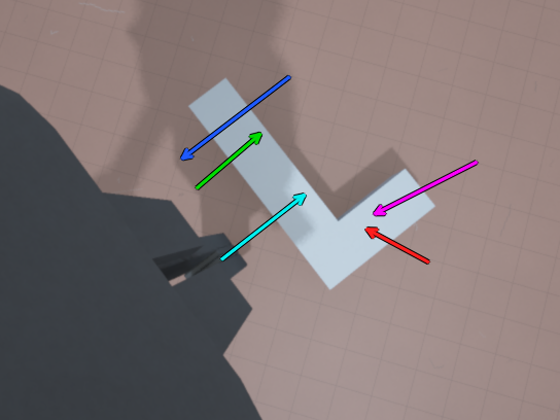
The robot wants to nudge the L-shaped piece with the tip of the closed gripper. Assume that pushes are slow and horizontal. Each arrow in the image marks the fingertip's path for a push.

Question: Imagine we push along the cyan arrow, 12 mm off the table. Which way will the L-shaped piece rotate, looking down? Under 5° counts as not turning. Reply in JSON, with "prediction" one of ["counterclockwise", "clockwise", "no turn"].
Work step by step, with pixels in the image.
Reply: The push goes from [222, 259] to [303, 195].
In the image, it goes mostly right.
The center of mass is at [306, 192].
The push's line passes through the center of mass.
Pushing right, through the center of mass, slides it with almost no turn.
Answer: {"prediction": "no turn"}
